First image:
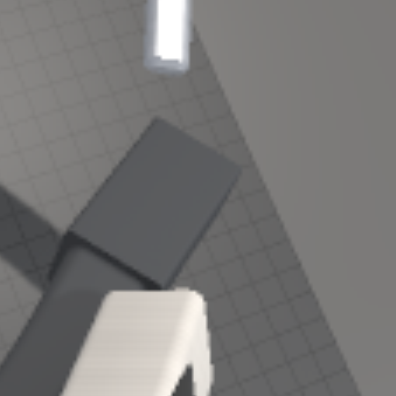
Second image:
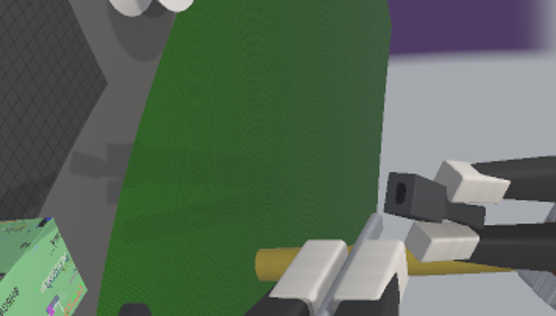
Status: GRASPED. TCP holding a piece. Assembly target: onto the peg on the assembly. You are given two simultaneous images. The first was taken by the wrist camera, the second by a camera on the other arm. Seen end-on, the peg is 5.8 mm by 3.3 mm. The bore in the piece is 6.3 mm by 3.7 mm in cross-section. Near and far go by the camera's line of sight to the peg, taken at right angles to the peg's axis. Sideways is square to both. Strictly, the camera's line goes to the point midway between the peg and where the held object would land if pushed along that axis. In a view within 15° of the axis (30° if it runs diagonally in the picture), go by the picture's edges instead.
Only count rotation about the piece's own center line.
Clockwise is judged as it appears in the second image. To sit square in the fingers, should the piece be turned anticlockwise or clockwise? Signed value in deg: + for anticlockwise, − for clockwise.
-29

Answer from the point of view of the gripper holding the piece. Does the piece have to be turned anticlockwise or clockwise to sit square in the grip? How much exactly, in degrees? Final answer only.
Anticlockwise, 29°

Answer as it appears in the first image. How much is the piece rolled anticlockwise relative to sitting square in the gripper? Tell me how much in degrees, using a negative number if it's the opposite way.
-29
